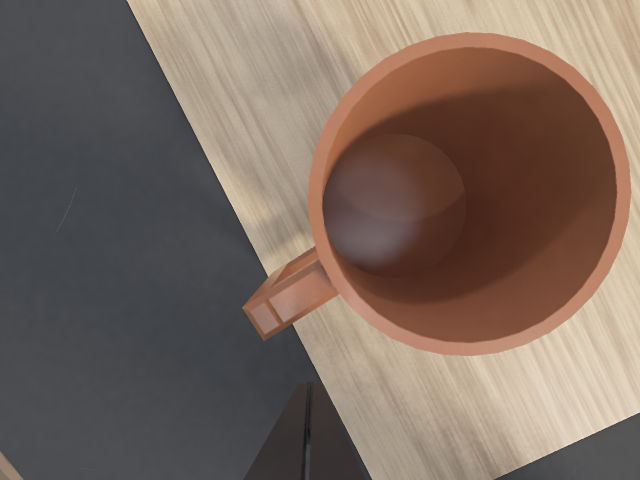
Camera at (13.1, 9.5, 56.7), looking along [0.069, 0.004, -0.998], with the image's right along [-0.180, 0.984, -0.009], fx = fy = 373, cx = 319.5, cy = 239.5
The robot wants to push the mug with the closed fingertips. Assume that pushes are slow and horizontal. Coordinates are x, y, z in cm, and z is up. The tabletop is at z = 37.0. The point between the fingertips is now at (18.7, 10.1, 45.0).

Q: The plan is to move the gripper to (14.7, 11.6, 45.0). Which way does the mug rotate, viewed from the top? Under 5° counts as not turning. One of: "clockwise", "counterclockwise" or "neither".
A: neither
